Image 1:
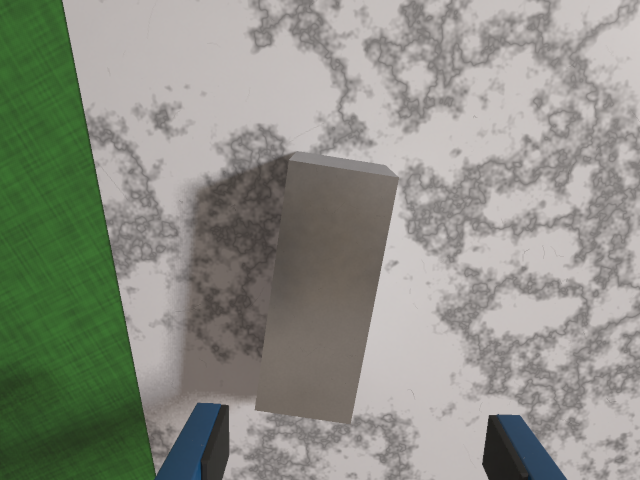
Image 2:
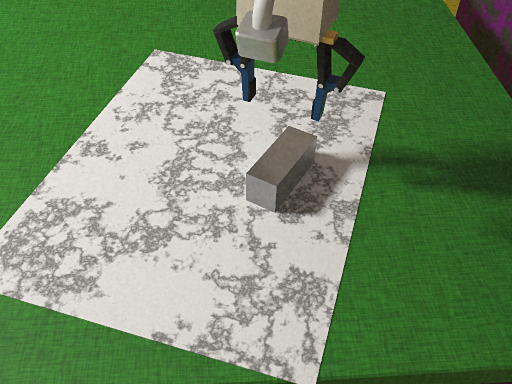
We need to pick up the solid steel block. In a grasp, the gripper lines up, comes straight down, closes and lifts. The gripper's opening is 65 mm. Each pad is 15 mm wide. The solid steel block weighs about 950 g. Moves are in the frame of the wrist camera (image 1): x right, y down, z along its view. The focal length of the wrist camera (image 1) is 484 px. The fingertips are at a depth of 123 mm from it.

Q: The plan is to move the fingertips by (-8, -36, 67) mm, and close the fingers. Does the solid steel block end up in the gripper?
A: Yes

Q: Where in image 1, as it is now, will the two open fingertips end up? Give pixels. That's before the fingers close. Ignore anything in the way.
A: (241, 272) and (406, 278)
